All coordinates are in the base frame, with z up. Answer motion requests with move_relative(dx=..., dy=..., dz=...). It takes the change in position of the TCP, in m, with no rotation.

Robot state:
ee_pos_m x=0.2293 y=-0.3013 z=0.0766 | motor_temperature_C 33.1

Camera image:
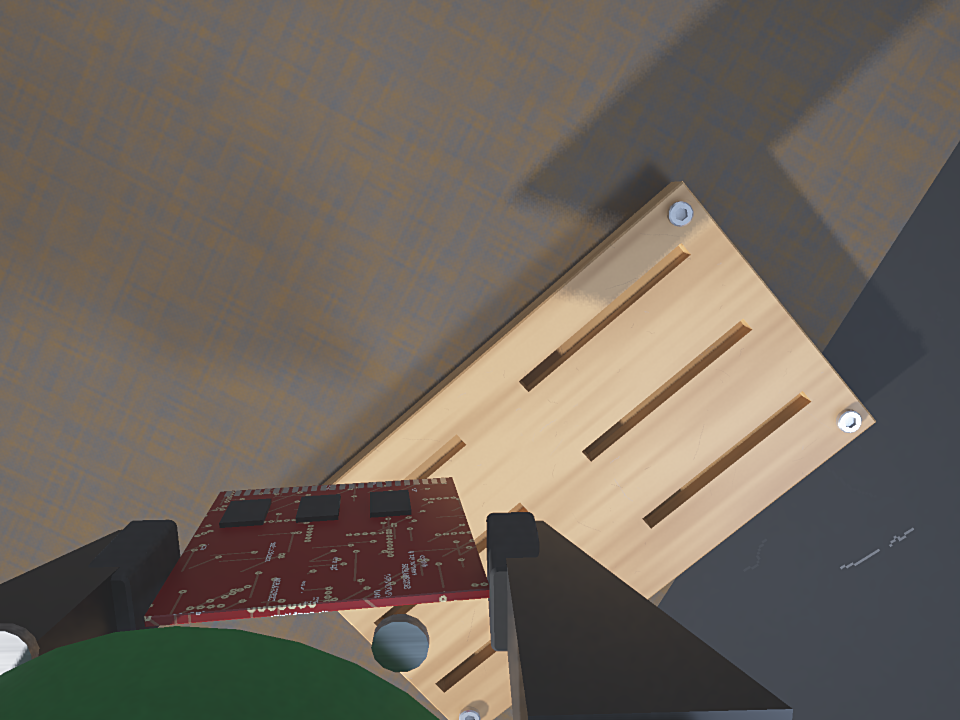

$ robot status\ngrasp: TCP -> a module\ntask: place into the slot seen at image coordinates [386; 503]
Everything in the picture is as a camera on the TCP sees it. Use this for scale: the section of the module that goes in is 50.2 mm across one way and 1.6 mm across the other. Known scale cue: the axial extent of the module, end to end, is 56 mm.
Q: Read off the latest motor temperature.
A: 33.1 C
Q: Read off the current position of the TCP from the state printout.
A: x=0.2293 y=-0.3013 z=0.0766
